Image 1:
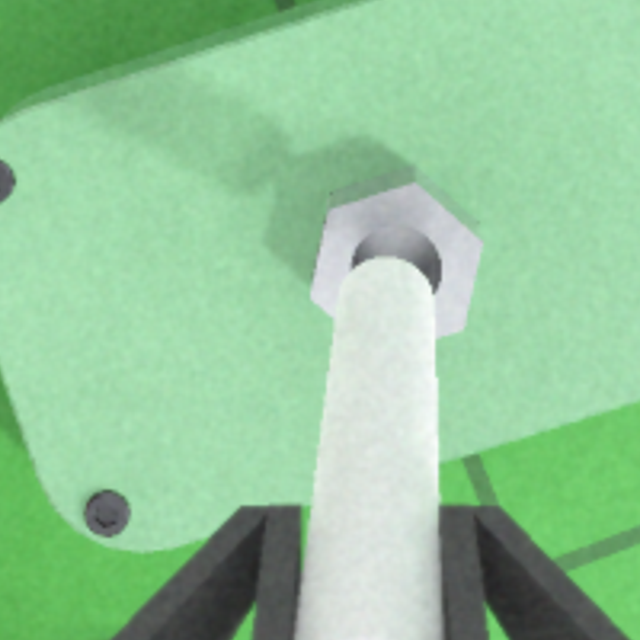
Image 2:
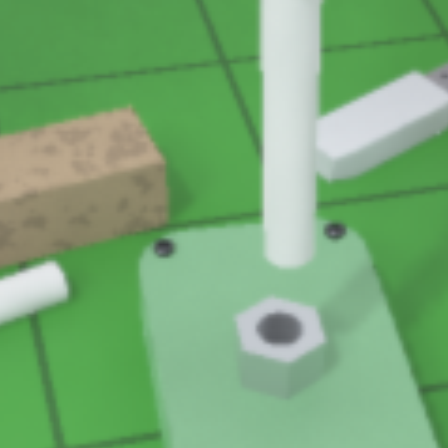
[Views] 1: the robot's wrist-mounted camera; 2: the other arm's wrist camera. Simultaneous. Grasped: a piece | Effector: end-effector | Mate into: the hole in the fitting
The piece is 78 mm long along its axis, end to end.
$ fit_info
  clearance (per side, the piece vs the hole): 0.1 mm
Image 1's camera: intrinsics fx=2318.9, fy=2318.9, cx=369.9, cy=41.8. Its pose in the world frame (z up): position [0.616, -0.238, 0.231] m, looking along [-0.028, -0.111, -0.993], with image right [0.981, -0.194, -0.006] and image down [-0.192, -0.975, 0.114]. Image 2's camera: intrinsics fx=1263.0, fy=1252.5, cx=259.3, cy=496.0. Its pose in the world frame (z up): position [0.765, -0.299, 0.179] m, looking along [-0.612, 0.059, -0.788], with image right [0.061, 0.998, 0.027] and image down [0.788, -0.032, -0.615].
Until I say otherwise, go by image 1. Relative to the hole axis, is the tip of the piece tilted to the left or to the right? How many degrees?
1 degree right
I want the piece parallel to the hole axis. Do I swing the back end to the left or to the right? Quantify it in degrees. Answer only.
1 degree right
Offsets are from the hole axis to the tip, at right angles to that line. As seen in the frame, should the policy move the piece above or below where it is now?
Below
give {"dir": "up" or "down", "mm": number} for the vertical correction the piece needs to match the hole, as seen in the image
{"dir": "down", "mm": 0.8}
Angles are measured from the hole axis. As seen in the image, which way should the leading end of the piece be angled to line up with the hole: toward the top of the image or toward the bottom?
bottom
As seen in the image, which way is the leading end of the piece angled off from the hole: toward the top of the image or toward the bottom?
top
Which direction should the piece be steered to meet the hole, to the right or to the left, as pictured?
It should be steered to the right.
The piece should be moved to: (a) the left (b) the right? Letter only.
b
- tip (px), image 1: (385, 304)
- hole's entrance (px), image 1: (396, 270)
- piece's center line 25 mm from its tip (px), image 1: (381, 395)
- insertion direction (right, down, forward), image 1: [0.01, -0.11, 0.99]
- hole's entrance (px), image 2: (280, 328)
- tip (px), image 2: (289, 251)
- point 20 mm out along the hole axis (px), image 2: (284, 239)
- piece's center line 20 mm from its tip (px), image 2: (290, 148)
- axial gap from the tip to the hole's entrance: 16.9 mm
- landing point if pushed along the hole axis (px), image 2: (285, 325)
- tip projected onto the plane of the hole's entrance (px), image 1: (385, 261)
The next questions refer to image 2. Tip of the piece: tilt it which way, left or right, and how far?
2° to the left
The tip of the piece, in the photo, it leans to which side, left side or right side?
right
